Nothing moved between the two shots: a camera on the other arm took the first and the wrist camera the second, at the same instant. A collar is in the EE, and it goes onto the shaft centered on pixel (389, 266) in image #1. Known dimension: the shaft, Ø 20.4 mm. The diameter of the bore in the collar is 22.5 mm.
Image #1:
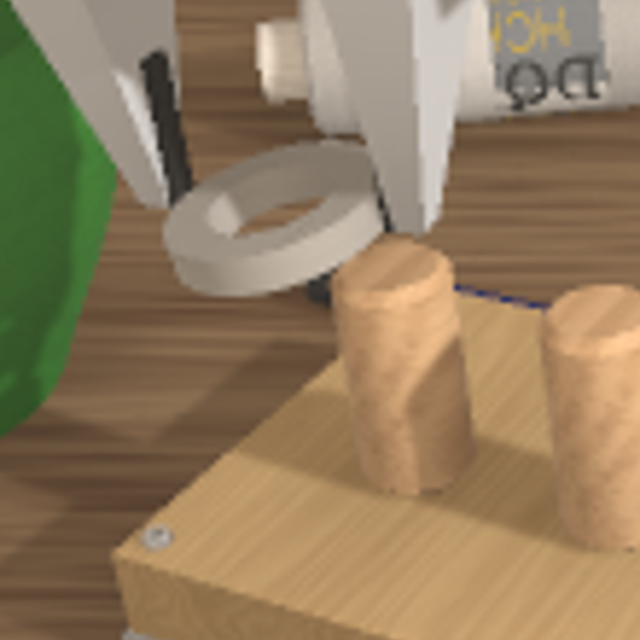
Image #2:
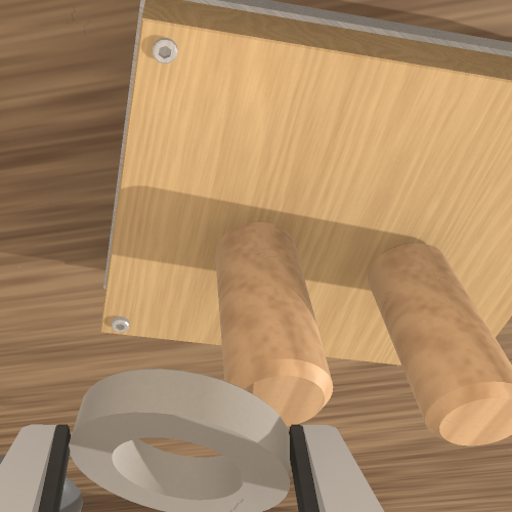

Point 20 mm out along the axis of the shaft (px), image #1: (372, 160)
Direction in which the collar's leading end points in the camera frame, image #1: [0.21, 0.85, 0.48]
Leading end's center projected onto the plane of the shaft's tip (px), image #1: (290, 256)
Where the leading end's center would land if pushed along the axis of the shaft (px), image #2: (183, 403)
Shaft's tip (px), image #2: (280, 402)
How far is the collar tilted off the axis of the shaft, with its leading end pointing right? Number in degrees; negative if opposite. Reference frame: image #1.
9.7
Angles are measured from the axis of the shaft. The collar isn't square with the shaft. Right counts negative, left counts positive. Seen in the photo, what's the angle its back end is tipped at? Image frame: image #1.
9.7°
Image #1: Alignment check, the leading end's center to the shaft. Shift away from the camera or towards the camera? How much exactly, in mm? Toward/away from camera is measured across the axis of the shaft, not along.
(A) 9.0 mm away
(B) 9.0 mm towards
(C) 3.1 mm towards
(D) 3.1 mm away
B
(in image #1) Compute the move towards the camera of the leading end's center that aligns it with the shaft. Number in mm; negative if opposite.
9.0
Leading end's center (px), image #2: (183, 427)
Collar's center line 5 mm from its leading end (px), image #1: (276, 209)
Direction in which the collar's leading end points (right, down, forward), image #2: [0.15, -0.58, 0.80]
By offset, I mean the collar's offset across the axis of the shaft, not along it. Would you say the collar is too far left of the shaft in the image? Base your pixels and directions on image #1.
Yes
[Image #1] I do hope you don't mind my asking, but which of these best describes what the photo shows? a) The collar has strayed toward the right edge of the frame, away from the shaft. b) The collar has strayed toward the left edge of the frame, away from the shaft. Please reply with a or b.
b
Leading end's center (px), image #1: (286, 234)
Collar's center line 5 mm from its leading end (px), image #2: (178, 456)
